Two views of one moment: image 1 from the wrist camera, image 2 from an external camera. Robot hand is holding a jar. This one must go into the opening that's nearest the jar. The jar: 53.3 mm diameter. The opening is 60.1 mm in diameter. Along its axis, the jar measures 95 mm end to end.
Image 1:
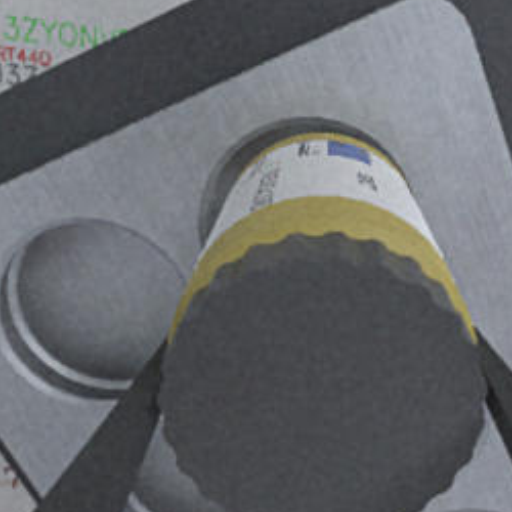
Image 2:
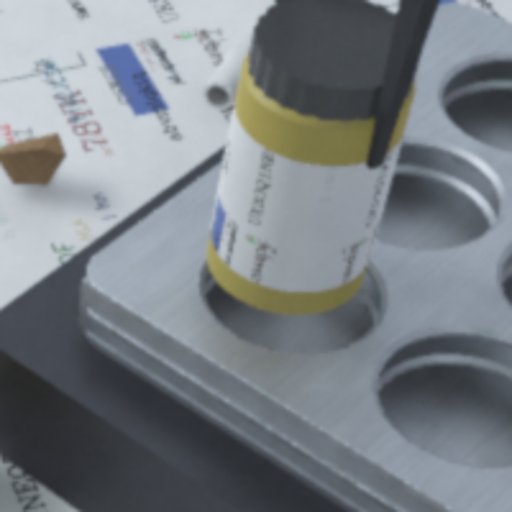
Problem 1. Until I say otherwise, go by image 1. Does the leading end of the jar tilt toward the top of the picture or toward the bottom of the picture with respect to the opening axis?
Up
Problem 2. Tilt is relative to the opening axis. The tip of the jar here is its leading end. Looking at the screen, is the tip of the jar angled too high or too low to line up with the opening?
Too high
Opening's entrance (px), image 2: (292, 289)
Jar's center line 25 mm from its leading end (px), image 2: (296, 210)
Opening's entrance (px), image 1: (307, 229)
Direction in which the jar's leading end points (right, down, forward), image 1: [0.01, -0.41, 0.91]
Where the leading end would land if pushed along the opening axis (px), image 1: (320, 220)
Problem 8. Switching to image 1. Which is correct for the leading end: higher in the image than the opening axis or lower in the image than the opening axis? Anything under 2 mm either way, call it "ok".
Higher
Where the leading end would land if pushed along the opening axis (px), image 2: (280, 284)
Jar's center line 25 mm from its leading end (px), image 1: (320, 259)
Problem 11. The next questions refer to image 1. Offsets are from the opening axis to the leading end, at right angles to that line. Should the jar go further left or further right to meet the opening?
left
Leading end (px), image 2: (283, 265)
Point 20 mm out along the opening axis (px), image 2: (300, 246)
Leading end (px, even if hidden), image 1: (320, 229)
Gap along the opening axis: 9 mm
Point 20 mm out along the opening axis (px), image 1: (306, 249)
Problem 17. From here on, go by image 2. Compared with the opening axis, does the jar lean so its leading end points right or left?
Left
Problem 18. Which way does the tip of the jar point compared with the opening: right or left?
Left
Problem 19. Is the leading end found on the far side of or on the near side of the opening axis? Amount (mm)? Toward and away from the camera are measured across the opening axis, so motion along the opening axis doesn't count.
1 mm to the far side
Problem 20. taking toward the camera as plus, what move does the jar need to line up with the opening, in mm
+1 mm
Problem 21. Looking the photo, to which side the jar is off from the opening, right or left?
Left
